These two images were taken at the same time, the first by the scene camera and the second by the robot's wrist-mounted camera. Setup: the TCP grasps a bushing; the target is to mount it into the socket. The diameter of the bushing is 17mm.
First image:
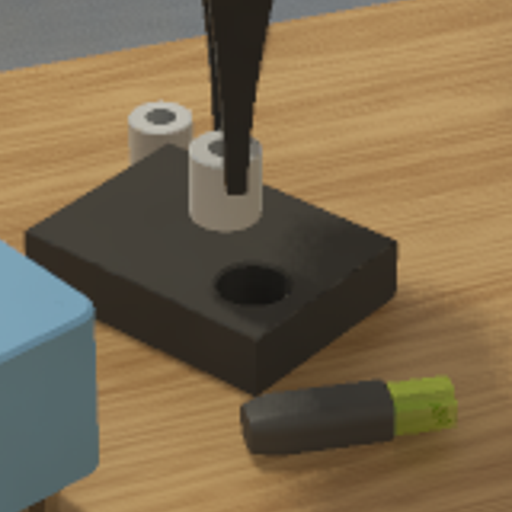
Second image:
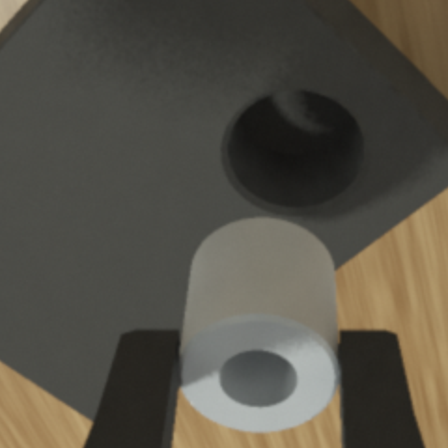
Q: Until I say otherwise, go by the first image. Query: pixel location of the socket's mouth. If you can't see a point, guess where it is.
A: (253, 283)
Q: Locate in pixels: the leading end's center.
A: (225, 212)
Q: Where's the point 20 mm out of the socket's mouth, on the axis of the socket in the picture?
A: (253, 211)
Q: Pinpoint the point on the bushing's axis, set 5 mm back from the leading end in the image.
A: (225, 193)
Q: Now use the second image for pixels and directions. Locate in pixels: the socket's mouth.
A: (296, 154)
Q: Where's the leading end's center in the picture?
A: (262, 277)
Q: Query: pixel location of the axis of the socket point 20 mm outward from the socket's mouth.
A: (295, 244)
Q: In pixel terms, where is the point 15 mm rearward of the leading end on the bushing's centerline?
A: (259, 363)
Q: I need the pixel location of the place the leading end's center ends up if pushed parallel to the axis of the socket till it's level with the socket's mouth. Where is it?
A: (266, 194)
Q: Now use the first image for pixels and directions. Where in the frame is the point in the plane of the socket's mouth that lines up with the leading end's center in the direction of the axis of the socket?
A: (225, 276)
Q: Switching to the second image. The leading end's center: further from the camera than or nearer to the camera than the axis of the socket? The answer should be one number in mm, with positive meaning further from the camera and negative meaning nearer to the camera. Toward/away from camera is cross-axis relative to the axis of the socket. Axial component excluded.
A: 6
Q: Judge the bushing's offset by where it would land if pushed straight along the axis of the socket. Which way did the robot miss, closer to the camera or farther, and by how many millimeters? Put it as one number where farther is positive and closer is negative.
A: +6 mm
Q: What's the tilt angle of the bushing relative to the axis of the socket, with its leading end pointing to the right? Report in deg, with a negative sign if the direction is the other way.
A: 0
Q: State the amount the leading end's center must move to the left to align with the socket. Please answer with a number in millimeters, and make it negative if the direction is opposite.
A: -4
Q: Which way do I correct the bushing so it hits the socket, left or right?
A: right
